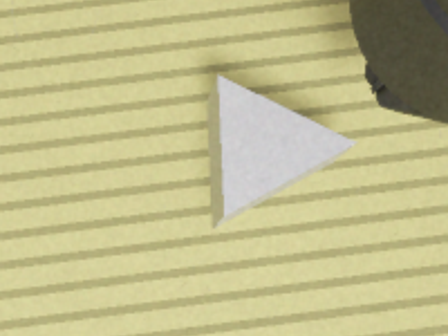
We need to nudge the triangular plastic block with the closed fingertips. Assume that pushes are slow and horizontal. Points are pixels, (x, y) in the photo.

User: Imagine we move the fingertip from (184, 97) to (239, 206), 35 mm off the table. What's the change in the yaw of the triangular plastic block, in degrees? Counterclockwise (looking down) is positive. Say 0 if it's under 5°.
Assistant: 20

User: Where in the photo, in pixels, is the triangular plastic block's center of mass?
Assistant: (257, 154)

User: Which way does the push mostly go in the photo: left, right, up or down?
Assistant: down
